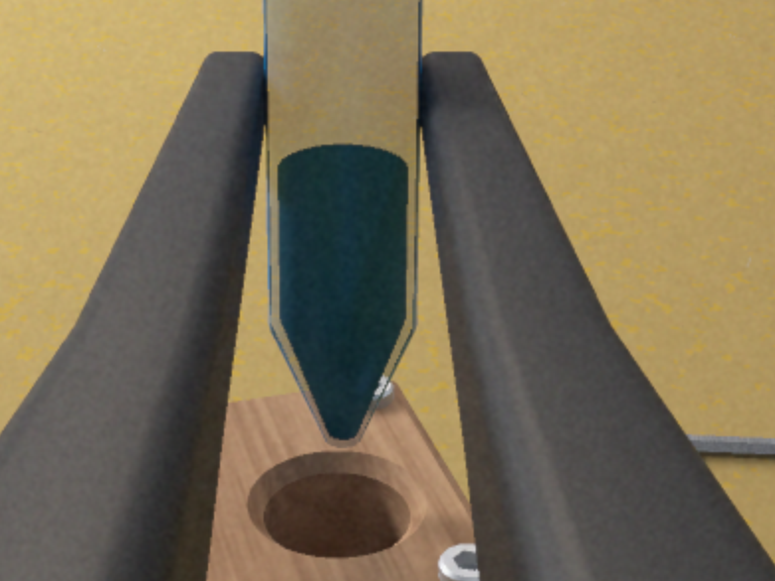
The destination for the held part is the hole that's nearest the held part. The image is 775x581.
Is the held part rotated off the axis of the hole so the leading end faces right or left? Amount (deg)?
0°

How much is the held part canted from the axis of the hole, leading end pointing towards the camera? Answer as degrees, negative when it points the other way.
0
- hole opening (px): [337, 501]
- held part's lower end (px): [342, 437]
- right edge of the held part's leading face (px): [360, 437]
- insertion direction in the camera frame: [0.00, 0.95, 0.32]
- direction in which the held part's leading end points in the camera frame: [0.00, 0.95, 0.32]

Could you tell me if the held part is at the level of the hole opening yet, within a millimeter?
no
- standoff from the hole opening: 7.5 mm
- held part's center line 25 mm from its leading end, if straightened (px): [342, 234]
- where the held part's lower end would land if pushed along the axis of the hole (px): [342, 495]
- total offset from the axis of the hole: 1.3 mm
